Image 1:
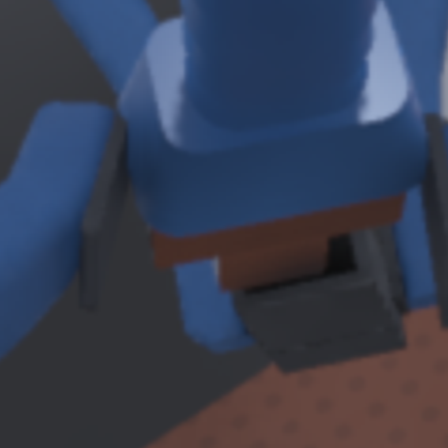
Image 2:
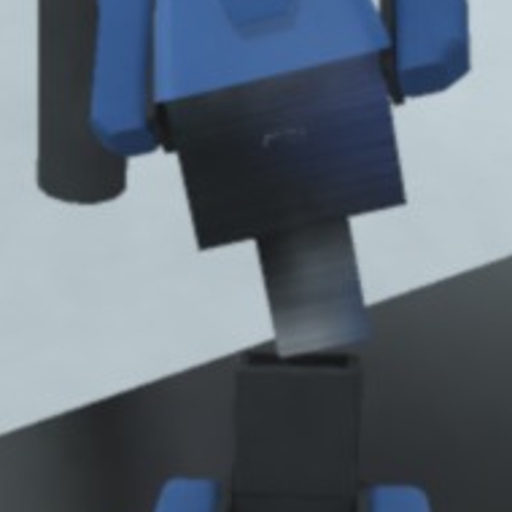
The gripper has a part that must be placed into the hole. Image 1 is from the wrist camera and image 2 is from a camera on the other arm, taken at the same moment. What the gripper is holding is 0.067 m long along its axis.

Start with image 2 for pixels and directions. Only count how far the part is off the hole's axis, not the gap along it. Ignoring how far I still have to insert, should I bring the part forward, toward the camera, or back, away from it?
I should bring it forward.
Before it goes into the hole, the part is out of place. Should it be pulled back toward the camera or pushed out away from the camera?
Pulled back
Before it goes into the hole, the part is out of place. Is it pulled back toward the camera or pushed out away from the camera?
Pushed out
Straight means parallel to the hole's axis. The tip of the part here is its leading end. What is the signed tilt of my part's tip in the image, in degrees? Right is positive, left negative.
13°
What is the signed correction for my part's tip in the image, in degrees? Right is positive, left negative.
-13°
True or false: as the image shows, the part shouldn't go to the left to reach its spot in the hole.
False
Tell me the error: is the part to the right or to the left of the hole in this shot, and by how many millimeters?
To the right, 2.7 millimeters
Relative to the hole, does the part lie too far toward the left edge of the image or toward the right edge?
It lies too far toward the right edge.
